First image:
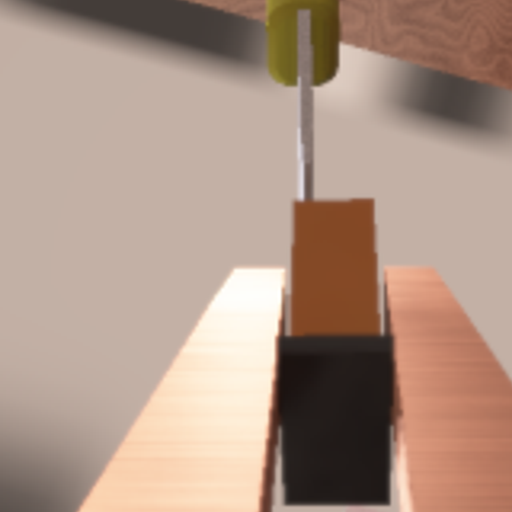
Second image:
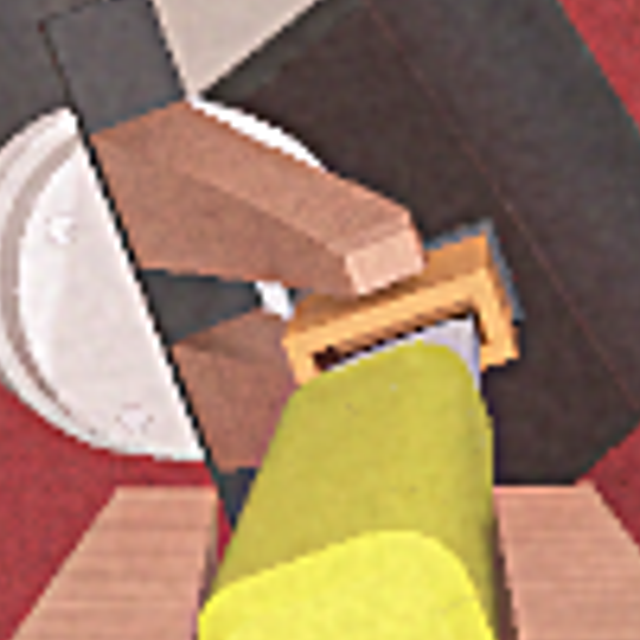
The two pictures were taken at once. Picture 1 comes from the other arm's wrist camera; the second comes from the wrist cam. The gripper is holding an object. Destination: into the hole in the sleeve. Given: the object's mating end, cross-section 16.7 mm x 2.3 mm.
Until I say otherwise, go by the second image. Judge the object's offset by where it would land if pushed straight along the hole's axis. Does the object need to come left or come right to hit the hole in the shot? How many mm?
Left, 1 mm
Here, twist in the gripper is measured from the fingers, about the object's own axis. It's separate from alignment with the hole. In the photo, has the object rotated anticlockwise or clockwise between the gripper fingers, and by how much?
It has rotated 20.7° anticlockwise between the fingers.
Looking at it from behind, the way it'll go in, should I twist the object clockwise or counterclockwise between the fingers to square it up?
clockwise
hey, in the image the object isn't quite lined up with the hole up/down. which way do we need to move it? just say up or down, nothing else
down
